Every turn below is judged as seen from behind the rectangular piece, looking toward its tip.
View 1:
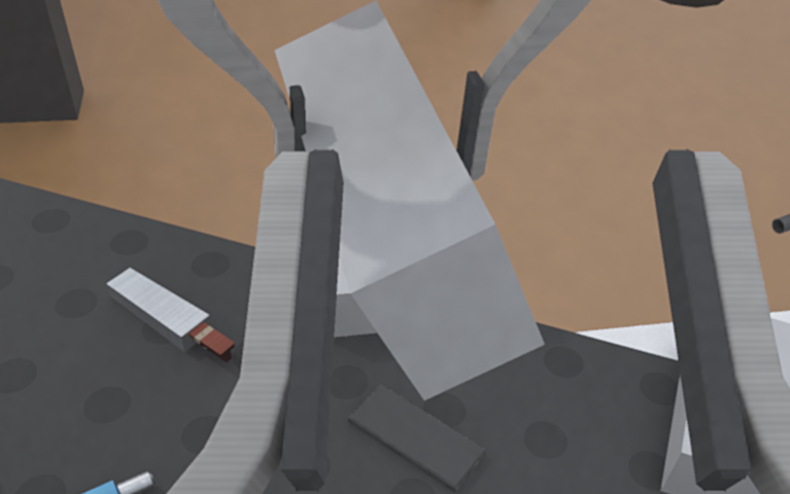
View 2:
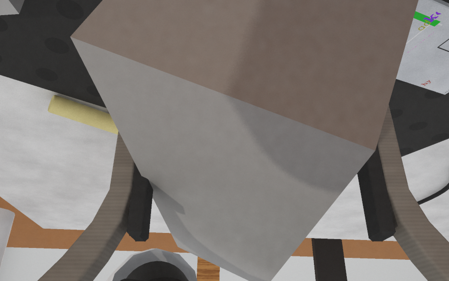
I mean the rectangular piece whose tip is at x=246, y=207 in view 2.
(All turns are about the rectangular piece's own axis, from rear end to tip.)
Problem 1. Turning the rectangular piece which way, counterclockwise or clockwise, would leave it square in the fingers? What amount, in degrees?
24.5° counterclockwise
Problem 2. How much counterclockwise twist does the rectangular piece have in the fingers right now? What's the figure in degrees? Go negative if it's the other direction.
-24.5
